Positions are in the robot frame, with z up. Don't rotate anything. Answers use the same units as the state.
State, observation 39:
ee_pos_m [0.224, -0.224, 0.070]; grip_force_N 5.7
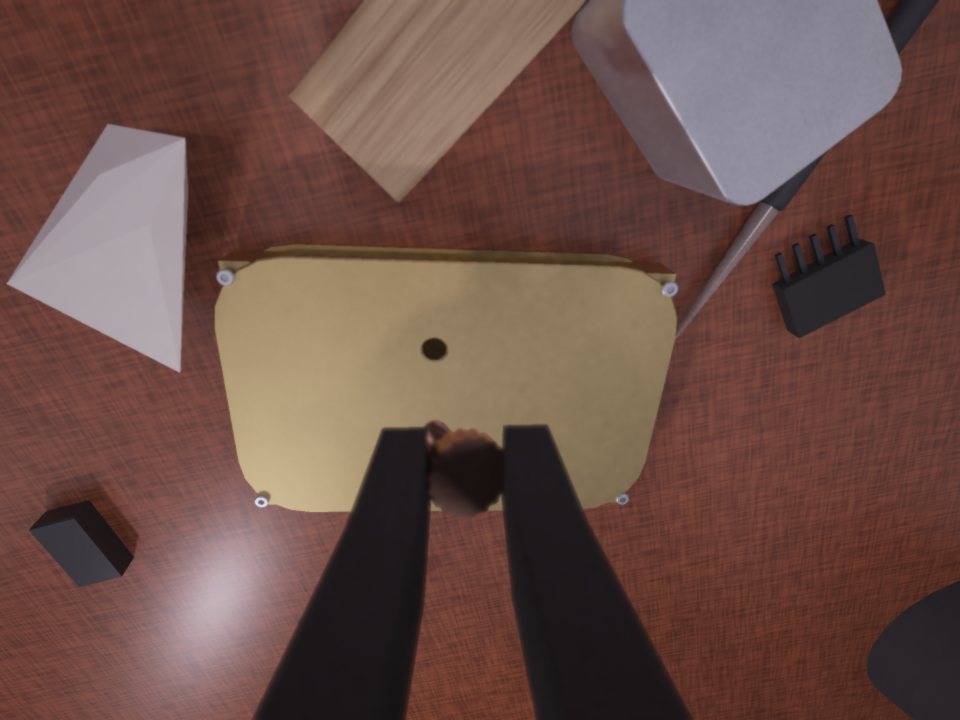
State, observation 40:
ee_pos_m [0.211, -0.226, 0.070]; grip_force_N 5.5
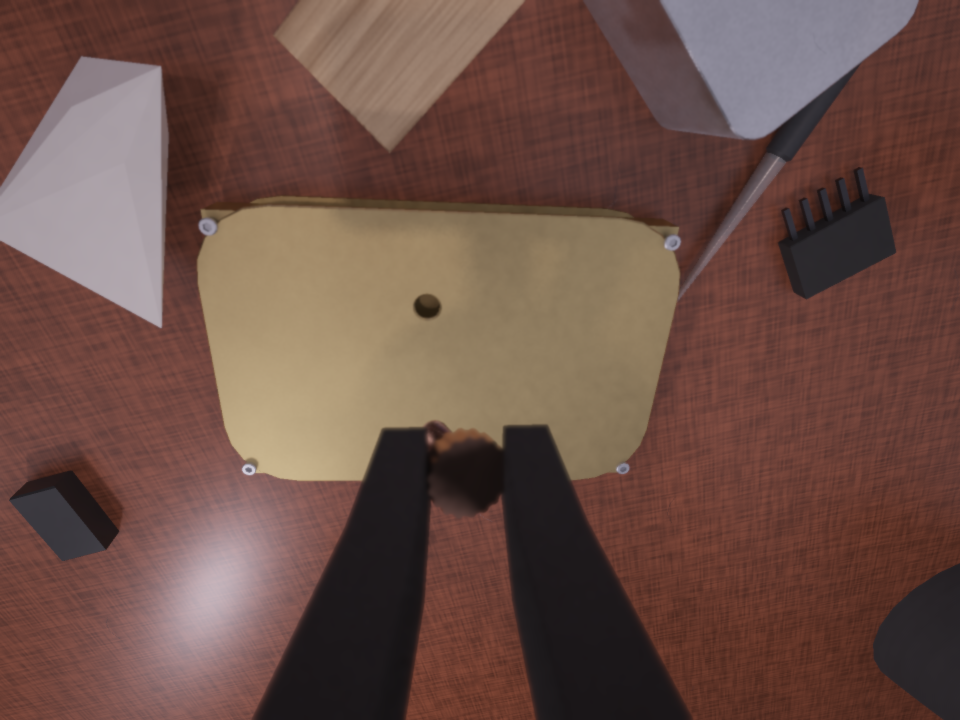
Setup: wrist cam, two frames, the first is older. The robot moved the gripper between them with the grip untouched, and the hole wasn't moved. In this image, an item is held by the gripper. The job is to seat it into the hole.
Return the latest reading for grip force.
5.5 N
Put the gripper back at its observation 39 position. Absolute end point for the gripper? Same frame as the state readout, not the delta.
[0.224, -0.224, 0.070]
